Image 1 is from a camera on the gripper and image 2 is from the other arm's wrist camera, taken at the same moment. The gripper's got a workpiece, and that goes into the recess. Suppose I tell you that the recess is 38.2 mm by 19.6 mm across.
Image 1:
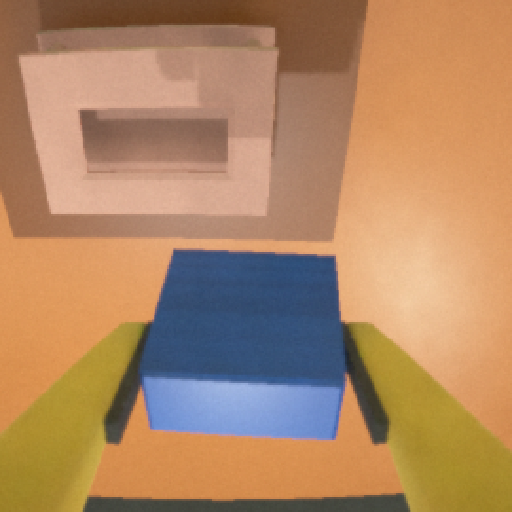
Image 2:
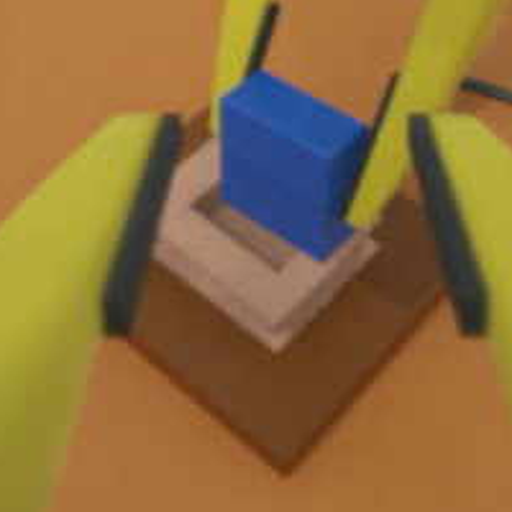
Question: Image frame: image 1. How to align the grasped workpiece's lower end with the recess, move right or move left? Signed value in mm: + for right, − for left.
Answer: -27.5
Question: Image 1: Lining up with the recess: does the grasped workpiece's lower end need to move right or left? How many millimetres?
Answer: 27.5 mm left
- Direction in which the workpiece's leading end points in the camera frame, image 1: [0.07, -0.64, 0.77]
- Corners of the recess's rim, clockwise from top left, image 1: (76, 111), (227, 109), (226, 174), (86, 174)
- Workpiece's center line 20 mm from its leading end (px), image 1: (248, 341)
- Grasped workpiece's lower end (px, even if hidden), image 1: (253, 279)
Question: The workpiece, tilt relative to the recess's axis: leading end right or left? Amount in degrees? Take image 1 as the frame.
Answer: 4° right
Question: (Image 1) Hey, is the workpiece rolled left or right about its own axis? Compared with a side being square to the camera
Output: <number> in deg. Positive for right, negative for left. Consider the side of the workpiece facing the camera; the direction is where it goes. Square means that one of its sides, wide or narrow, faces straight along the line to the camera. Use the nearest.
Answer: -4
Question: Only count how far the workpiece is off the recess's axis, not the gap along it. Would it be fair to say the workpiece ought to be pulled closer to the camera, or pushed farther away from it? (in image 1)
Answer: pulled
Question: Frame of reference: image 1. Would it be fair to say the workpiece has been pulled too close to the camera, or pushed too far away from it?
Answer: pushed
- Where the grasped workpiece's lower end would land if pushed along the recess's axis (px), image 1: (253, 185)
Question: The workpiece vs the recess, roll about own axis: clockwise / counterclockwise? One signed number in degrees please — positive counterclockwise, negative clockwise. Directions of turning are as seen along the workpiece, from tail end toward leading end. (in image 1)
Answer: 2
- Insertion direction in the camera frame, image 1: [0.01, -0.72, 0.69]
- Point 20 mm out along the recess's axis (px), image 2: (251, 176)
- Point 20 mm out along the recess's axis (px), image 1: (141, 186)
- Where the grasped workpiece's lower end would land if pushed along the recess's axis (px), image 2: (289, 290)
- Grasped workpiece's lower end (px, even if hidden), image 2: (289, 216)
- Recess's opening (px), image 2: (253, 216)
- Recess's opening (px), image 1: (153, 142)
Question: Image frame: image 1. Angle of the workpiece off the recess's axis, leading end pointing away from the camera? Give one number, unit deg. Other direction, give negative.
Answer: 6
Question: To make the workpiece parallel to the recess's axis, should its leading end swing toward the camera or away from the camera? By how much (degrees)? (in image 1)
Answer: 6° toward
